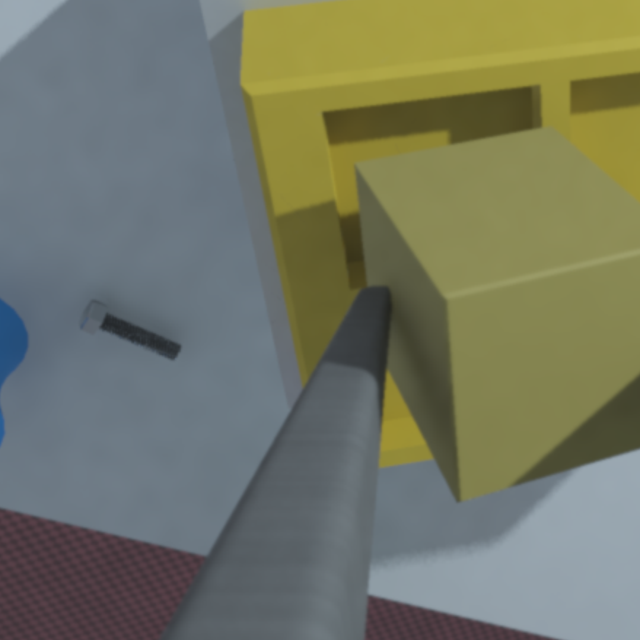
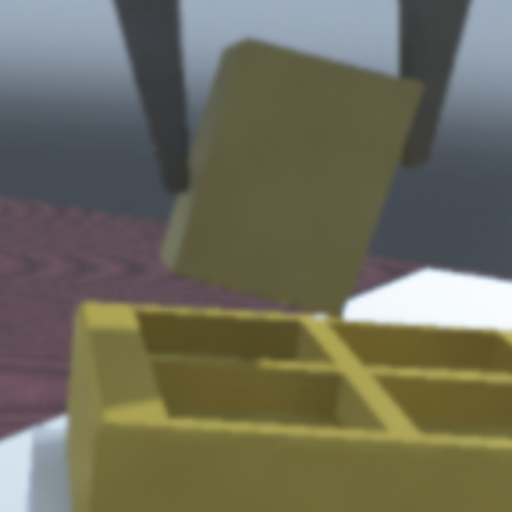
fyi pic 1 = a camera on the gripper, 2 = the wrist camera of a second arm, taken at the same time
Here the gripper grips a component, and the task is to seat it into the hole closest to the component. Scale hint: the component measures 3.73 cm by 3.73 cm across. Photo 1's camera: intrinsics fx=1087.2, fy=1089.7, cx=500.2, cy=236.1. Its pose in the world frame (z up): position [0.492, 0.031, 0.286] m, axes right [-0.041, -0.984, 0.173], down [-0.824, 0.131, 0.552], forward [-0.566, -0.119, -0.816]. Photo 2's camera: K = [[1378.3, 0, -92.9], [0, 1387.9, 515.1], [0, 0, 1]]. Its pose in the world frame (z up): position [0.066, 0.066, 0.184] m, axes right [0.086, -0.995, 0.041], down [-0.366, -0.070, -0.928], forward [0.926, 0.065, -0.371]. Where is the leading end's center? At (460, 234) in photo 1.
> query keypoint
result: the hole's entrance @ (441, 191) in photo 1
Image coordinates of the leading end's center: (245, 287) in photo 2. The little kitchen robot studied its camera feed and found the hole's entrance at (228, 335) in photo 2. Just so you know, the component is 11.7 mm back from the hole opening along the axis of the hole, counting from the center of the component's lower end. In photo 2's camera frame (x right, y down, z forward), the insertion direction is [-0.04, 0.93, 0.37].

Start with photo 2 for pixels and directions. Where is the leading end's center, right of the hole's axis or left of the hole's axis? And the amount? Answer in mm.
Right, 2.3 mm
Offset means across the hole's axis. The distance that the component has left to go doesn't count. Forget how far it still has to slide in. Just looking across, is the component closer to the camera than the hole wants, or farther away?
closer
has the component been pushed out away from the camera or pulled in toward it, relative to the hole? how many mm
pulled in toward the camera, 2.3 mm
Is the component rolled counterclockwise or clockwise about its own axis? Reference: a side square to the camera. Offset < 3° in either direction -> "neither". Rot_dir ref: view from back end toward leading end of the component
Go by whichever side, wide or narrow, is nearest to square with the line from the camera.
Counterclockwise
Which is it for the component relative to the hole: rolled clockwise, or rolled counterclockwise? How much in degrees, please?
Clockwise, 2°
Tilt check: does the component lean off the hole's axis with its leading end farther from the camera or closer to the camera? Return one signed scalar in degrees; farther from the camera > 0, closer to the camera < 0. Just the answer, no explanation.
-8
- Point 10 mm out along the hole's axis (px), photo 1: (448, 219)
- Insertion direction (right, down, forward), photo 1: [-0.17, -0.55, 0.82]
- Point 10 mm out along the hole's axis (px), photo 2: (234, 292)
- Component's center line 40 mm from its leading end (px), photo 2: (304, 106)
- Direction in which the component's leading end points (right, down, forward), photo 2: [-0.25, 0.93, 0.28]
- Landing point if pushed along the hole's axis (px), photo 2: (238, 339)
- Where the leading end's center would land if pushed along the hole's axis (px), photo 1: (451, 202)
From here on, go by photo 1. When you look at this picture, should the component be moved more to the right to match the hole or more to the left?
left
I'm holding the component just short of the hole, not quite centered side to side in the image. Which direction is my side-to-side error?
Rightward.
